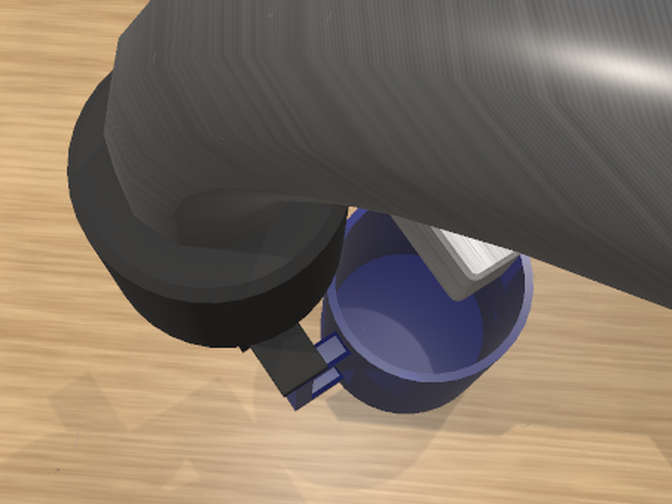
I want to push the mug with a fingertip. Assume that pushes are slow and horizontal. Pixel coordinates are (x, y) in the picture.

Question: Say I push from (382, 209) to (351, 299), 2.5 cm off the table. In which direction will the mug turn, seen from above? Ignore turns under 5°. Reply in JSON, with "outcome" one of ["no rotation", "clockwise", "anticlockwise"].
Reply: {"outcome": "anticlockwise"}
